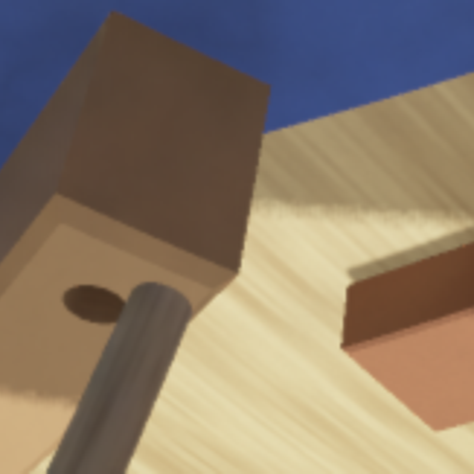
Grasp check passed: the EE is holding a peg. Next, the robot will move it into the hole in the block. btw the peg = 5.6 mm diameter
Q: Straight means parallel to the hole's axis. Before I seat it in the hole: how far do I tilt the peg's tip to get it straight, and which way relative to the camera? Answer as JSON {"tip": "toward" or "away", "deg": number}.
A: {"tip": "toward", "deg": 3}

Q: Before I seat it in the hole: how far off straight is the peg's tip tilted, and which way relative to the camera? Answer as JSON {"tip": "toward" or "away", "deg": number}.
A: {"tip": "away", "deg": 3}

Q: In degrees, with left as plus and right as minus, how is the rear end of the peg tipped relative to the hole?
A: +9°

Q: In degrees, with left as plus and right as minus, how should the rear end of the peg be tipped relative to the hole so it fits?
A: -9°

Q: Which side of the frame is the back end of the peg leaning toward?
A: Left

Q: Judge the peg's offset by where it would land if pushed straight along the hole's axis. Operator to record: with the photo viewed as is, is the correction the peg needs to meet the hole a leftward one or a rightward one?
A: Leftward

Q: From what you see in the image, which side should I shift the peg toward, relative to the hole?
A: The left

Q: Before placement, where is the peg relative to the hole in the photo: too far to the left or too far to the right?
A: It's too far to the right.

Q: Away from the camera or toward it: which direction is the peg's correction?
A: Away from the camera.
